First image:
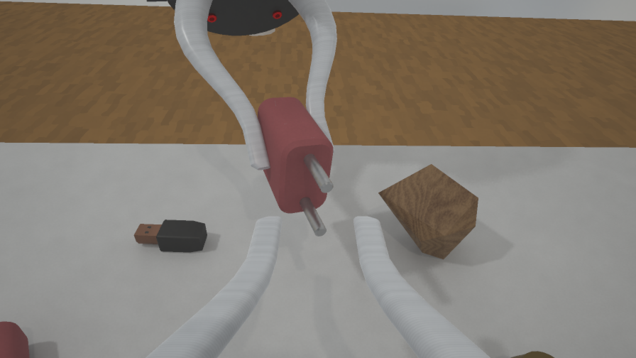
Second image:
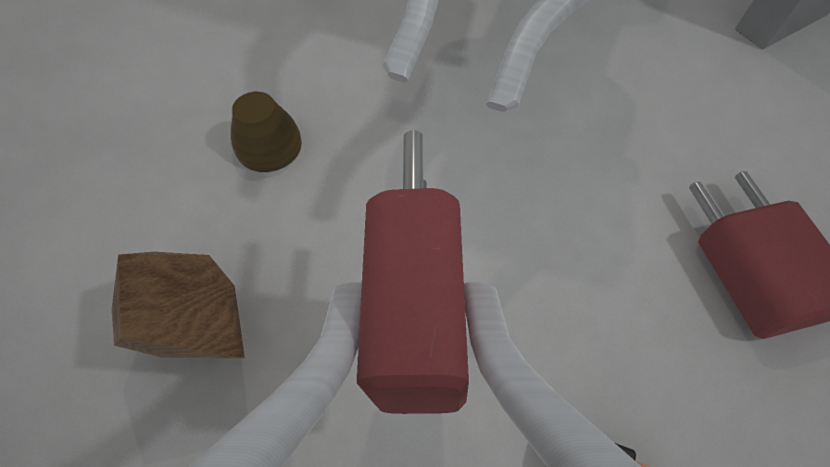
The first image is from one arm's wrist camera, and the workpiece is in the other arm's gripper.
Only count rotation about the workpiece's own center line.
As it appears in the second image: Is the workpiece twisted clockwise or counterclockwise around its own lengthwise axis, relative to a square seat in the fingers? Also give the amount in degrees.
4° counterclockwise

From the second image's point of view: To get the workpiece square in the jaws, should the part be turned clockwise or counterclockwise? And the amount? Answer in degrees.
4° clockwise

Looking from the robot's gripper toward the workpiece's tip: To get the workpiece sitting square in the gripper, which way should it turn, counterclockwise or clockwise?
Clockwise

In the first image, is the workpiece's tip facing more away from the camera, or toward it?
Toward

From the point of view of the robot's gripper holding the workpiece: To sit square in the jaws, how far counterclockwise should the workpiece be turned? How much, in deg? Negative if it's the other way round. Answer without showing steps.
-4

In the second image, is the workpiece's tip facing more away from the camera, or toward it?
Away
